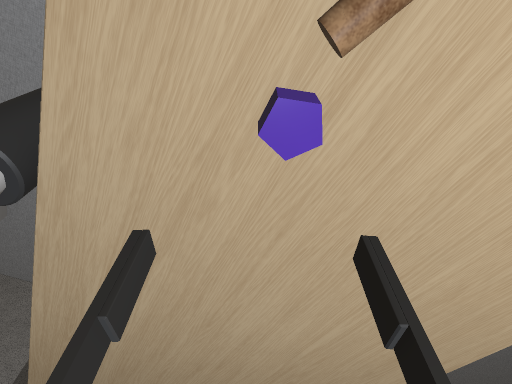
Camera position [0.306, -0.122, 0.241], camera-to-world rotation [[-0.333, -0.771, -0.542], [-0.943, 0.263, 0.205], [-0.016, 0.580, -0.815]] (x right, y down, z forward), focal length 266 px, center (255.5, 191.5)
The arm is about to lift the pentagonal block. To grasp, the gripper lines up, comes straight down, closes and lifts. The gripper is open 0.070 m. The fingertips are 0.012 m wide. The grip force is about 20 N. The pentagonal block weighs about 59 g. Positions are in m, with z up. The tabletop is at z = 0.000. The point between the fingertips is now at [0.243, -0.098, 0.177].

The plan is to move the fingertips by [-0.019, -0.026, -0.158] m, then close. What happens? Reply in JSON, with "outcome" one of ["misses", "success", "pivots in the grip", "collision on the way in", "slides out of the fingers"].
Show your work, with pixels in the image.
Open fingertips: [253, 112] and [335, 115]
Their height above the table: 0.018 m
Way in: clear.
The fingers overlap it by 0.013 m from their tips.
Width at the pads: 0.048 m
Once gripped, the pads press on it about 20° from head-on.
Weight: about 59 g
Center of mass: [291, 122], 0.009 m horizontally from the middle of where it's gripped
The pads can hold that.
Answer: {"outcome": "success"}

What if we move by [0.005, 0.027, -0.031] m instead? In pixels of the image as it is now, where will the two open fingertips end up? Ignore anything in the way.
[117, 197] and [272, 201]

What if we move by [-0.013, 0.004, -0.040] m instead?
[187, 203] and [327, 206]
